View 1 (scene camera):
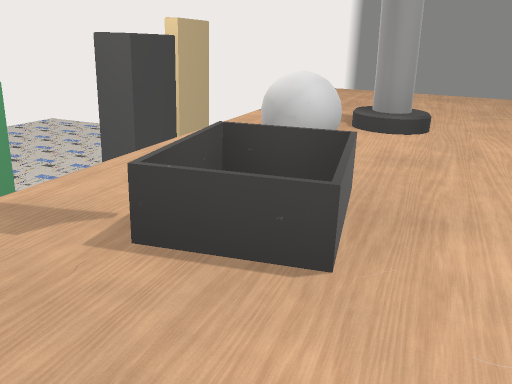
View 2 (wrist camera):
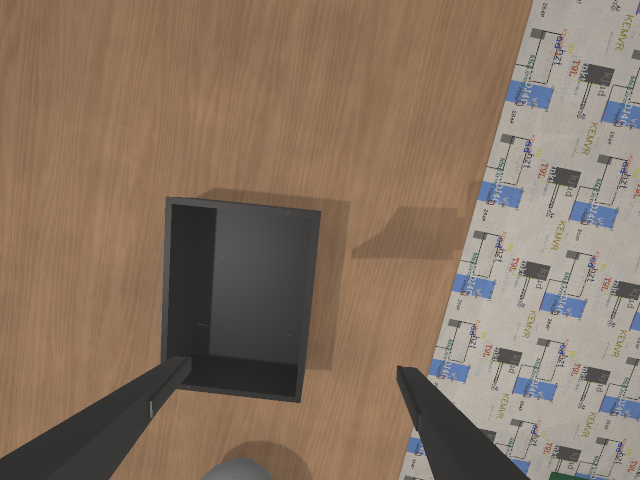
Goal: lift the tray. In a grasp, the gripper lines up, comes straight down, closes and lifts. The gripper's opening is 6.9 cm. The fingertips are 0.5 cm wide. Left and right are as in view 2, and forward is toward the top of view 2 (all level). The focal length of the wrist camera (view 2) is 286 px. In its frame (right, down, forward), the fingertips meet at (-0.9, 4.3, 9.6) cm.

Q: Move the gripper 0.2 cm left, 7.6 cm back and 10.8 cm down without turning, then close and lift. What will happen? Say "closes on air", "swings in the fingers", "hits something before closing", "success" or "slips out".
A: hits something before closing

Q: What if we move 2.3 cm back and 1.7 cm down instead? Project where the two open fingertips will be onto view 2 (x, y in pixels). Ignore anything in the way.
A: (214, 392) and (384, 400)

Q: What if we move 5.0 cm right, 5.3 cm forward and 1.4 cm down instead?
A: (338, 206) and (533, 212)

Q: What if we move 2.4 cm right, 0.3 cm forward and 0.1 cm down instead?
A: (263, 354) and (469, 363)

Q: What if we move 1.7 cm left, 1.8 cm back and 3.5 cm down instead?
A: (193, 355) and (340, 362)
